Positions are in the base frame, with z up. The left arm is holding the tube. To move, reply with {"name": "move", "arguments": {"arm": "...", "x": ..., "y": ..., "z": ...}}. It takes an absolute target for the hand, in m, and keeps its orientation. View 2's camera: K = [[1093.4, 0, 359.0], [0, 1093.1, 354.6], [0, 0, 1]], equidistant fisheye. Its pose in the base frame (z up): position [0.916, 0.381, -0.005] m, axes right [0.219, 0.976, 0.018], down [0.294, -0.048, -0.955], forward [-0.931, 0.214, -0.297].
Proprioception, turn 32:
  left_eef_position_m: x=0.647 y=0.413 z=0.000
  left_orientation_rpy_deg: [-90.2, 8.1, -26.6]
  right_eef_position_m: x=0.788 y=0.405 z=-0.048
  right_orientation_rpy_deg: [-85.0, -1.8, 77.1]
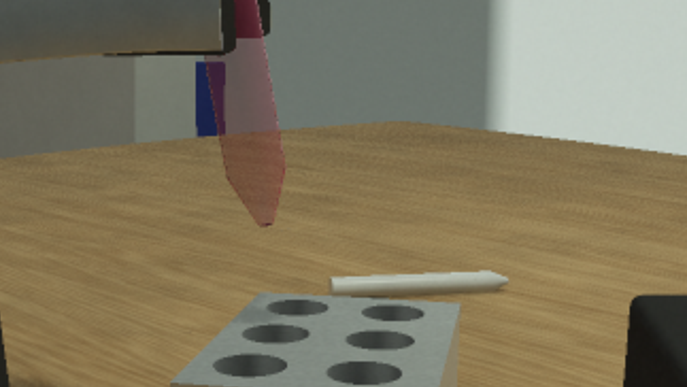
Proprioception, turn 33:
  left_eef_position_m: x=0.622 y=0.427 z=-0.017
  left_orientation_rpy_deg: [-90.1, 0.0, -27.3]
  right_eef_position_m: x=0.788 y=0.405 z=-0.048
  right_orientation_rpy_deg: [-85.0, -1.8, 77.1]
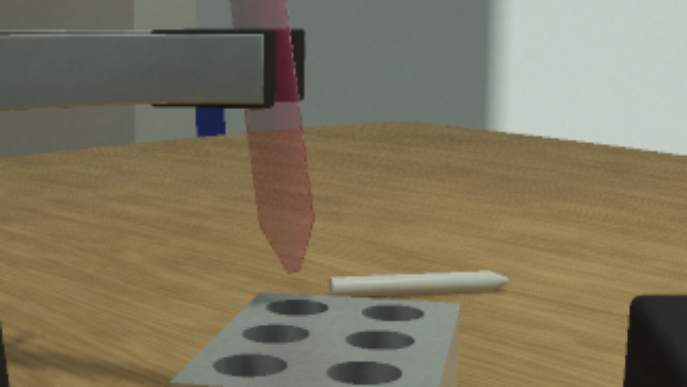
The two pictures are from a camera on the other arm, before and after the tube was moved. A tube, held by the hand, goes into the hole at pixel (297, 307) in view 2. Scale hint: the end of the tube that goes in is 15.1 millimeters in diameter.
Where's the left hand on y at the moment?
0.427 m

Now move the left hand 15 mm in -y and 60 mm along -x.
{"name": "move", "arguments": {"arm": "left", "x": 0.562, "y": 0.412, "z": -0.017}}
